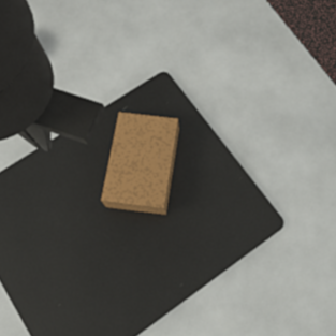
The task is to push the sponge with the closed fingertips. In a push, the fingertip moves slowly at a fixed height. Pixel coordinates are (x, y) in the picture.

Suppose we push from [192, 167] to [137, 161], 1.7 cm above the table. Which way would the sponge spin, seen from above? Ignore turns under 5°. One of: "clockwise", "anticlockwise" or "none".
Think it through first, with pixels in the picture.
In the picture, it goes mostly left.
The center of mass is at [142, 162].
The push's line passes through the center of mass.
Pushing left, through the center of mass, slides it with almost no turn.
Answer: none
